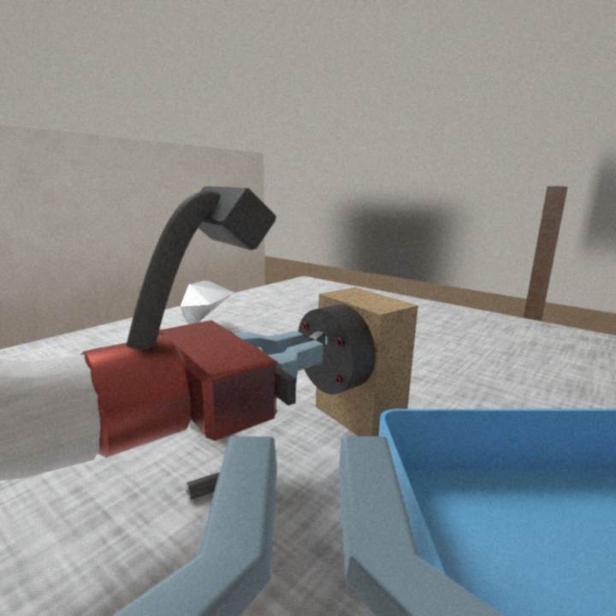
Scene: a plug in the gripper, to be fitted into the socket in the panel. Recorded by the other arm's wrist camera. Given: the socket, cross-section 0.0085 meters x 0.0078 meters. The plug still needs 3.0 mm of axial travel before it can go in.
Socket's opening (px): (325,340)
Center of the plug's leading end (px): (319,336)
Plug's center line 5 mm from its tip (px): (316,339)
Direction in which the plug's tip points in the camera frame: [0.52, -0.37, 0.77]
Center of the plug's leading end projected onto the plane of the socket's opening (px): (322,335)
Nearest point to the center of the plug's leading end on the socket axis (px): (322,341)
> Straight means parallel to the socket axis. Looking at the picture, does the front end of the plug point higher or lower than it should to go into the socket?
higher
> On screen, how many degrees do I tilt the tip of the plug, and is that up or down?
17°, down
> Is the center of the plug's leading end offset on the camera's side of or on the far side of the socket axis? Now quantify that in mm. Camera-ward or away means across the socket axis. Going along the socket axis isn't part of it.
Far side, 1.2 mm
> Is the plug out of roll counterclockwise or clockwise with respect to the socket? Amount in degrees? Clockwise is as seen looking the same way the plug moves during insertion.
Hard to tell from this view: somewhere between 6° clockwise and 29° counterclockwise. A closer look or another angle would help.
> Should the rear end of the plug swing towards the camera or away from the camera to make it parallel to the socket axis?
Away
